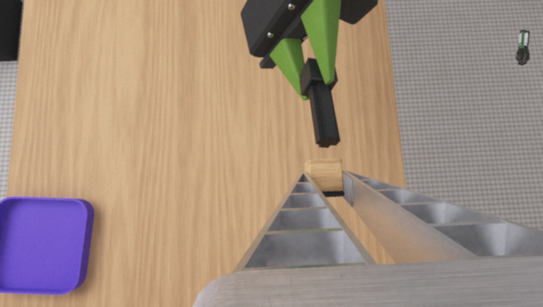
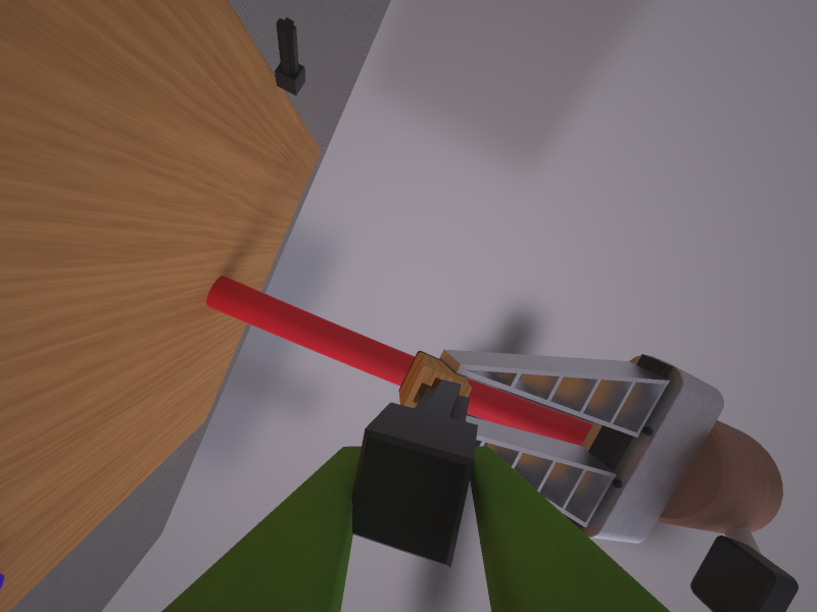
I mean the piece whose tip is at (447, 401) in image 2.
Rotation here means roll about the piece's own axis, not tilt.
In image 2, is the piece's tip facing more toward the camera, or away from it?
away
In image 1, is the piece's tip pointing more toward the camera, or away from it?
toward
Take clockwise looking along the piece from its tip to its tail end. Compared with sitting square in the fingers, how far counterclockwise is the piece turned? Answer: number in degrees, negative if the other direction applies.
11
